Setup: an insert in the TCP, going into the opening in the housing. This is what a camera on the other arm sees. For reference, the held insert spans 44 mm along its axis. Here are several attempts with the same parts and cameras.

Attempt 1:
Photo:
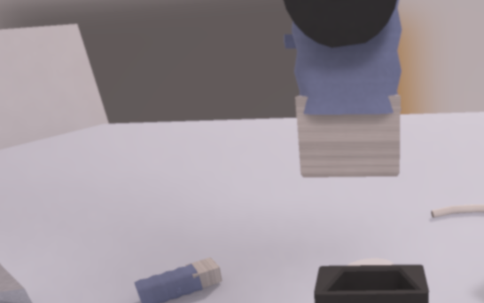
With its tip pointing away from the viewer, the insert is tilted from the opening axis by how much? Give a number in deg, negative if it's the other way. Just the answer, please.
1

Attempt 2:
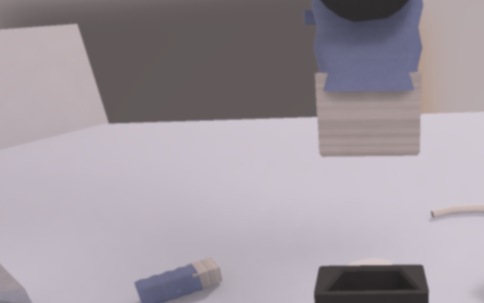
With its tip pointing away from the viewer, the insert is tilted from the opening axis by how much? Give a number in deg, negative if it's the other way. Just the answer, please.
0
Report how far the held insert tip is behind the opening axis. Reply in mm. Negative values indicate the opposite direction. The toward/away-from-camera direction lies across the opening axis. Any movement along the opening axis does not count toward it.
0.0

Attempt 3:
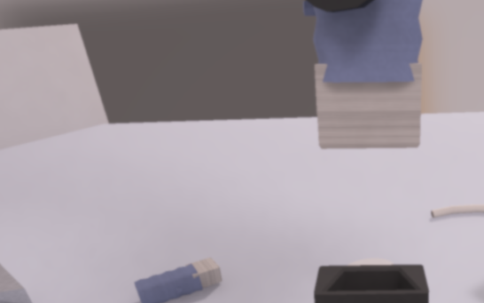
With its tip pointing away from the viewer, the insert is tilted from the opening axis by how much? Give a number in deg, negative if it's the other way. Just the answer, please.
0
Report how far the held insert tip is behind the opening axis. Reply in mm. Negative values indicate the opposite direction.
-0.1

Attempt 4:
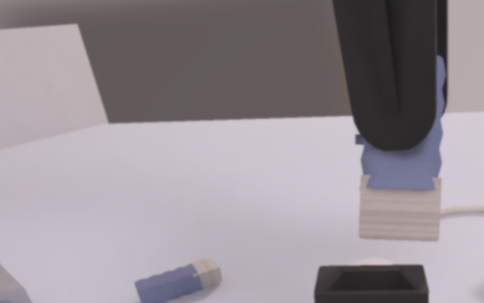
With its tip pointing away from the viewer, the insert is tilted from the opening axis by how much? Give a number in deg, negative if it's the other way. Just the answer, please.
-22
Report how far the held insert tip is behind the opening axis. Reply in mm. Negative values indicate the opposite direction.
16.4

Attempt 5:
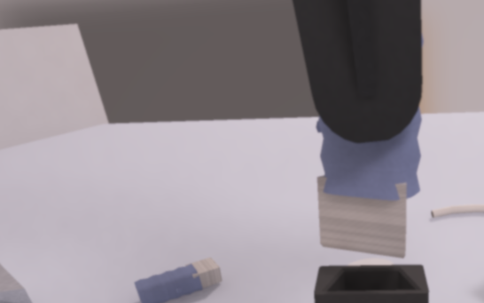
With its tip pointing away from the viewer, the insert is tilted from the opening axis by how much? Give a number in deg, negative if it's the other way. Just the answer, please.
-1
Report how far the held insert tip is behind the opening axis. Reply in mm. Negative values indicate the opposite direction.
0.0

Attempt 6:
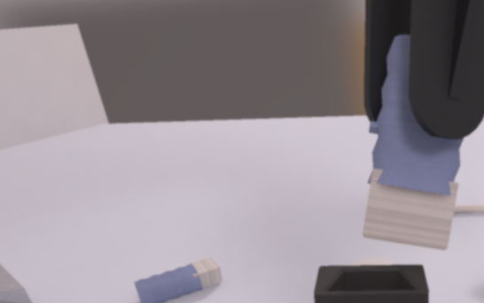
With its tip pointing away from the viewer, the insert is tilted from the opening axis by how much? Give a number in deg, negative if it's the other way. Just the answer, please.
-18
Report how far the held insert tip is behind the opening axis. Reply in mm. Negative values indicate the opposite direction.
7.8
